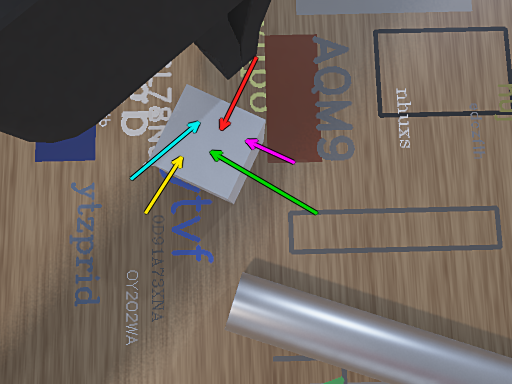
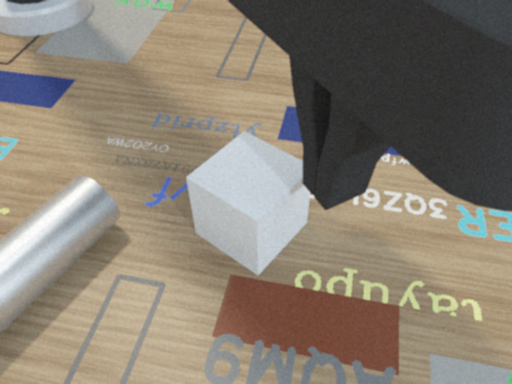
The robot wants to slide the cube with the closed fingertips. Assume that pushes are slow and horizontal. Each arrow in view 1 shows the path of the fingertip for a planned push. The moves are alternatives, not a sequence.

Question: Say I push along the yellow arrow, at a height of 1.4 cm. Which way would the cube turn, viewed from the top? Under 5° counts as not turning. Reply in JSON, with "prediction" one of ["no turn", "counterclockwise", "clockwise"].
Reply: {"prediction": "clockwise"}

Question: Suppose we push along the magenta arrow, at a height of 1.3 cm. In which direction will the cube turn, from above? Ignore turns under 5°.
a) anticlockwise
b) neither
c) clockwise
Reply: a

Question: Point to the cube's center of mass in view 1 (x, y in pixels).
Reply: (212, 150)
